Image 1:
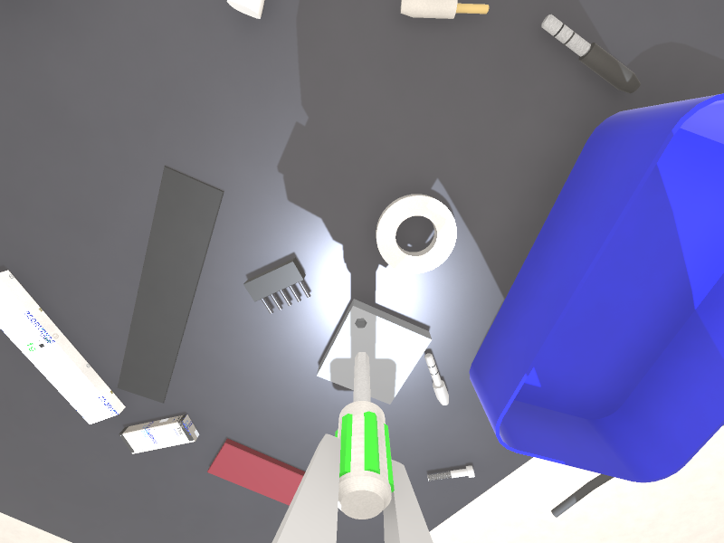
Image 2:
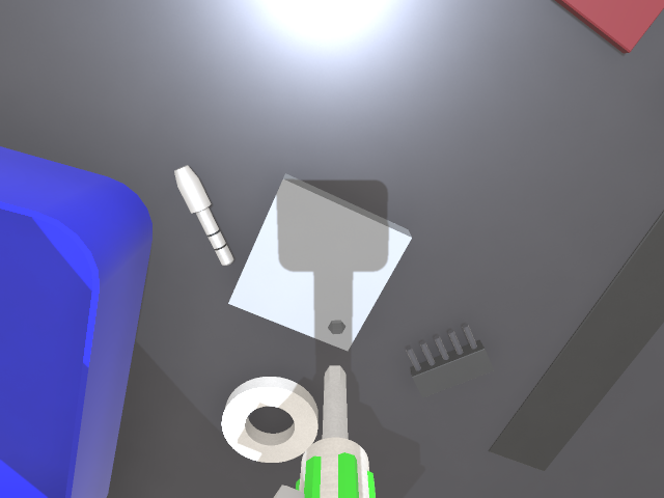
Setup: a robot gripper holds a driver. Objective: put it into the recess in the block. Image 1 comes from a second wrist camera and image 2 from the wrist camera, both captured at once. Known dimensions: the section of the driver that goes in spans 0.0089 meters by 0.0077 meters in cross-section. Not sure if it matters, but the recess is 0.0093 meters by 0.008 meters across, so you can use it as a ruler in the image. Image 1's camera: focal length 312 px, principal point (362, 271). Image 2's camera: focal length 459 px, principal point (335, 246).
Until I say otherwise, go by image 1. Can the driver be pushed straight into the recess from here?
No. Twist the driver 3.2° counterclockwise, as seen from its back end. Move the driver 1.4 mm left and 1.4 mm closer to the camera. Then guide it straight in.
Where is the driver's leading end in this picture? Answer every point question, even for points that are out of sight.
(362, 356)
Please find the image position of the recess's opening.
(360, 323)
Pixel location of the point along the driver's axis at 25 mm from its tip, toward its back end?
(362, 384)
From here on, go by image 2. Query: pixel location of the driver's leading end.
(335, 372)
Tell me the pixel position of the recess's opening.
(336, 327)
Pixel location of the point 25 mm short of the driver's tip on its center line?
(335, 413)
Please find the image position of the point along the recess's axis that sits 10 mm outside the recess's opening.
(337, 338)
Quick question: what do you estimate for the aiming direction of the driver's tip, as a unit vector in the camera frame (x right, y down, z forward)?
[0.00, -0.35, 0.93]
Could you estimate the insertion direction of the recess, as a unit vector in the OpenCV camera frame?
[-0.01, -0.36, 0.93]
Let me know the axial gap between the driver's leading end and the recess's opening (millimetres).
39.0
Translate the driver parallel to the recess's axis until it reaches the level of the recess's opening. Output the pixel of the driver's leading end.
(334, 324)
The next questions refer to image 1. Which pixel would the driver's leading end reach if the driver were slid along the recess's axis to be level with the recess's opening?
(362, 324)
